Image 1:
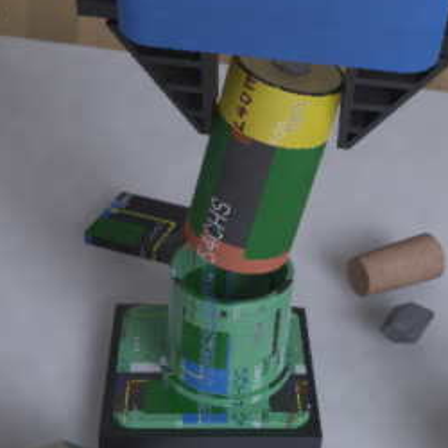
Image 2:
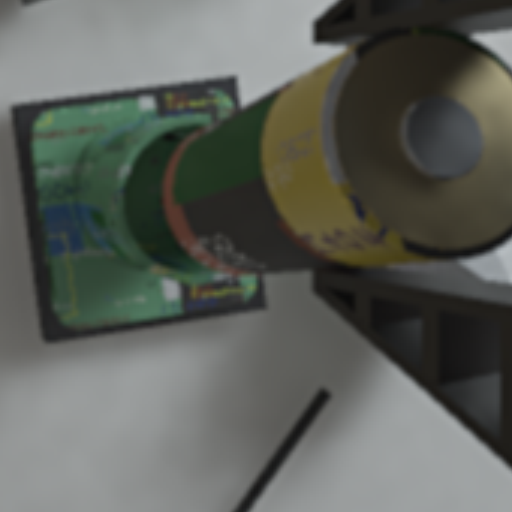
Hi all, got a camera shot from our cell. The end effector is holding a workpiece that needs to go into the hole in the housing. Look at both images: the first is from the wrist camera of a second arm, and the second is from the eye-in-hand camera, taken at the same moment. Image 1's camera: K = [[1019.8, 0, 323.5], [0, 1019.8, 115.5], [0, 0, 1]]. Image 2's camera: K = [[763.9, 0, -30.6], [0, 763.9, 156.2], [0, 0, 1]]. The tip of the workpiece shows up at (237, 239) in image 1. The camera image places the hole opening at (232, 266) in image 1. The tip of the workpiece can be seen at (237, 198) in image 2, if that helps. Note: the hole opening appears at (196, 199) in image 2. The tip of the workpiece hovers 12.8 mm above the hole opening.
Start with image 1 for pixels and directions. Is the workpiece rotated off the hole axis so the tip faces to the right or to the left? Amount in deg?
left, 11°
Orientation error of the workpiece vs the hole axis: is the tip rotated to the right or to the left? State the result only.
left
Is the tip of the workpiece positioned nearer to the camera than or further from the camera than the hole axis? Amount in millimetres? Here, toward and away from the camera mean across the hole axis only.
nearer, 4.0 mm
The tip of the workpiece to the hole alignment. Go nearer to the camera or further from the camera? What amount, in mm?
further, 4.0 mm
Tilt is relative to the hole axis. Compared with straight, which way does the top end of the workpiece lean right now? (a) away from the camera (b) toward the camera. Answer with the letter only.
b
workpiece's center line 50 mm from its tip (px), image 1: (280, 99)
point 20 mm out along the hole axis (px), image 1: (236, 212)
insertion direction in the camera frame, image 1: [-0.10, 0.89, 0.44]
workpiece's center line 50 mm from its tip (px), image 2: (386, 153)
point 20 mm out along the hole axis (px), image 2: (234, 205)
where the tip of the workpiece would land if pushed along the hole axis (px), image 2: (213, 194)
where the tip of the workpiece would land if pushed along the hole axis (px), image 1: (234, 274)
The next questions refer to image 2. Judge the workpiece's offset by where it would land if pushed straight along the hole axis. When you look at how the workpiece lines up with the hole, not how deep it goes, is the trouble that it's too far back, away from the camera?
Yes
